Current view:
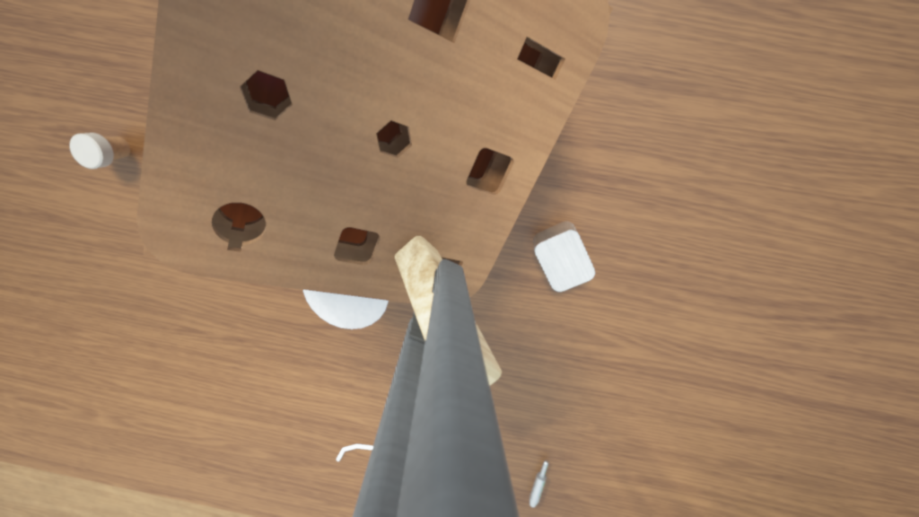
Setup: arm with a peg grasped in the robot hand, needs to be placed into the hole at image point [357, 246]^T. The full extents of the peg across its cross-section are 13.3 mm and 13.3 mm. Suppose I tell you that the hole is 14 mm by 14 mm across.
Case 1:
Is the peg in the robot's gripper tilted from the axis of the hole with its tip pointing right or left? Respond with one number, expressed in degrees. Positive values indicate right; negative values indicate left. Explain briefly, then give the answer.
Tip at [416, 254]
20 mm back along its center line: [430, 285]
If it were straight, that would be at [432, 284]
The difference has a component of 1.9 px left
At about 2.96 px/mm, that's 1.9 / 2.96 = 0.6 mm
Its tail end leans asin(0.6 / 20) = 2° that way, so its tip points right
Answer: 2
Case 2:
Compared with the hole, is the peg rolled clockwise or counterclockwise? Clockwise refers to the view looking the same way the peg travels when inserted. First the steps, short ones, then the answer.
Across its tip, its midline runs from [404, 264] to [428, 244]
Matched to the hole, that would run from [410, 267] to [422, 241]
So it's rolled about 28° clockwise
Answer: Clockwise
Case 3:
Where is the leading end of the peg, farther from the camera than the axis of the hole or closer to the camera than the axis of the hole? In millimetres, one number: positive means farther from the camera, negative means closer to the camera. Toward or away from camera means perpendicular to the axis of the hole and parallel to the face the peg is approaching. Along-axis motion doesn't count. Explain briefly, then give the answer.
Tip at [416, 254], hole at [357, 246]
Gap along the axis ≈ 1.1 mm
Pushed straight in, it lands at [415, 253]
Its miss has a component of 27.6 px farther from the camera
Scale that way ≈ 2.3 px/mm
Offset = 27.6 / 2.3 = 12.0 mm
Answer: 12.0
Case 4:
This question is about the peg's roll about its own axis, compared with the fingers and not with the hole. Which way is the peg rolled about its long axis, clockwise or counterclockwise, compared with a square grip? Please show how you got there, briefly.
Across its tip, its midline runs from [404, 264] to [428, 244]
Square in the fingers, that would run from [410, 267] to [423, 241]
So it's rolled about 25° clockwise
Answer: Clockwise
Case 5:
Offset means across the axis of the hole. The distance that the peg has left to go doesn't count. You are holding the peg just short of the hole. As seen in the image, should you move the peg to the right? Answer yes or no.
No
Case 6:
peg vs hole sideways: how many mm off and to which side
18.6 mm, right
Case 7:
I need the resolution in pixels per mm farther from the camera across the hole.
2.5
